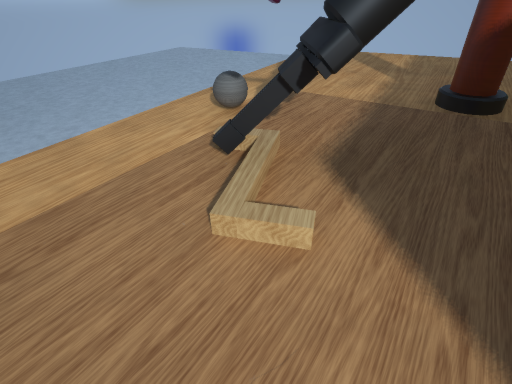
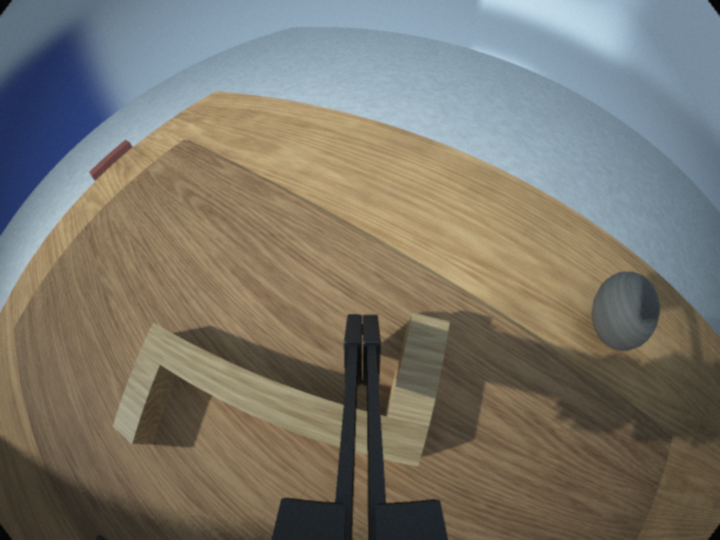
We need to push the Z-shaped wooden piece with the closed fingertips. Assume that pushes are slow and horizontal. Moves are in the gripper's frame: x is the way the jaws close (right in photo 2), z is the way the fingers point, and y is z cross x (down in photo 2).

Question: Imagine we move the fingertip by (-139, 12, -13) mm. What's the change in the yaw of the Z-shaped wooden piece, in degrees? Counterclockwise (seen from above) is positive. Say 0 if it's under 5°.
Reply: 12
